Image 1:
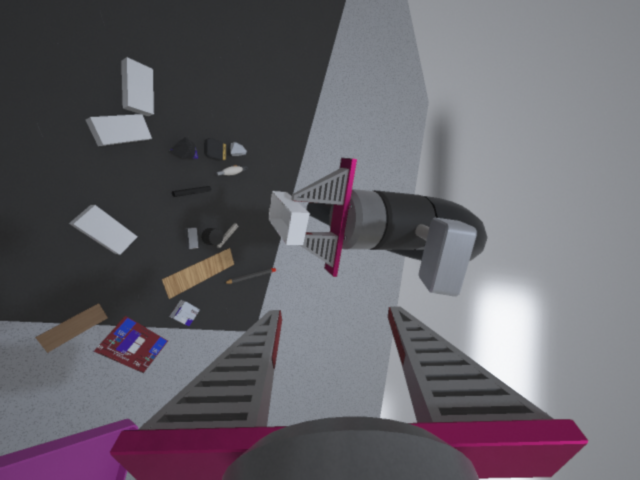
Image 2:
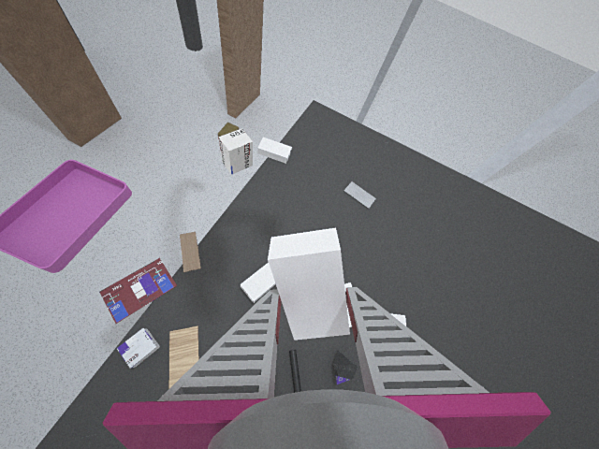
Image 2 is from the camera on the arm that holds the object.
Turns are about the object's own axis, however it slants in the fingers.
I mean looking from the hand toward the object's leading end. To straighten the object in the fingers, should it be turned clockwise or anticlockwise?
clockwise

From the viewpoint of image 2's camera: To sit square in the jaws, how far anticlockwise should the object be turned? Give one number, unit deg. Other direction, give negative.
-8
